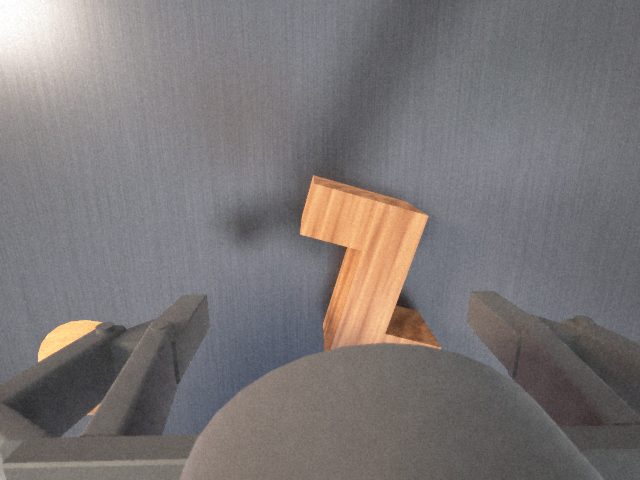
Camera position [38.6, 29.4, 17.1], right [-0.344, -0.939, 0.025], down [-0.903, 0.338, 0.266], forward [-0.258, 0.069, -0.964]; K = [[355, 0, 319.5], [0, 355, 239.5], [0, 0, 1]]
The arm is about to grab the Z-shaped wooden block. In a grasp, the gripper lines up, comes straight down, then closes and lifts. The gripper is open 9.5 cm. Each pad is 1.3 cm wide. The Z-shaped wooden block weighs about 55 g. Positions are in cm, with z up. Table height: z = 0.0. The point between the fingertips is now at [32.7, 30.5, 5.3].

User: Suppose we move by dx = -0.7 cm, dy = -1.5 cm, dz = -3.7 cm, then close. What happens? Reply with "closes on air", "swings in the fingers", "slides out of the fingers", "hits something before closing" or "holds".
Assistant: holds
